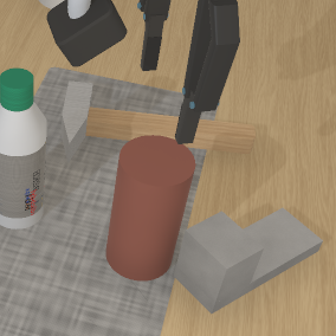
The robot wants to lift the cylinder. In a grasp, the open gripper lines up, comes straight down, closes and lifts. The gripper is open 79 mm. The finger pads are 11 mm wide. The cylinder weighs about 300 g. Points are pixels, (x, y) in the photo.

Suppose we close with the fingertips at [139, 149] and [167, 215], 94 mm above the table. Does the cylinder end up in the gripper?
Yes
